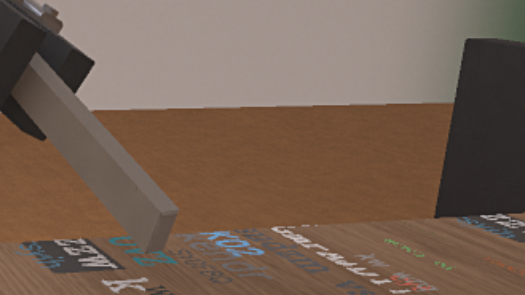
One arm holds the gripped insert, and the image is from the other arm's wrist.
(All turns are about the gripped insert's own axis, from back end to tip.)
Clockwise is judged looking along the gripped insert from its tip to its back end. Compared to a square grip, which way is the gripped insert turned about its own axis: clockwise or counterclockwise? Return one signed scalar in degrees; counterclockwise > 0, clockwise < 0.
28
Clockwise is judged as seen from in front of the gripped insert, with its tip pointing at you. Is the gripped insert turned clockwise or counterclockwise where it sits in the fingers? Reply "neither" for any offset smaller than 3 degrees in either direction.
counterclockwise
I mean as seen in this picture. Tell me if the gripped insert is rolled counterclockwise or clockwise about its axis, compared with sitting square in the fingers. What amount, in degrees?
28 degrees counterclockwise
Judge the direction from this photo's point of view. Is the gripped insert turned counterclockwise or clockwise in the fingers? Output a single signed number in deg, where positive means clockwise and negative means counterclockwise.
-28
